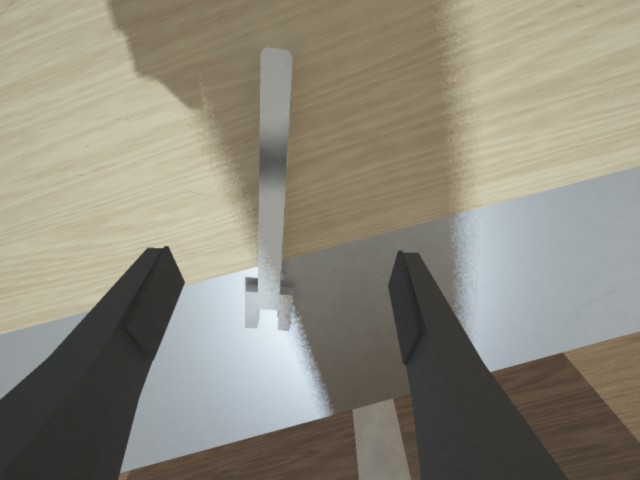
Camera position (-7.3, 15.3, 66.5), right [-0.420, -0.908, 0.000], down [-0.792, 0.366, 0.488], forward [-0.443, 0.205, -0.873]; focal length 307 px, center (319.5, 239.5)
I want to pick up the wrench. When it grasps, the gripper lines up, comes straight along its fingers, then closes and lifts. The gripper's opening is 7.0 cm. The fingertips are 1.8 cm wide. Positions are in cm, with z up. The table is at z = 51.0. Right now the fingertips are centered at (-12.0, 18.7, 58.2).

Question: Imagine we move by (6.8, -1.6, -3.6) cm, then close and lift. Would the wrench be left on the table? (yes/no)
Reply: yes
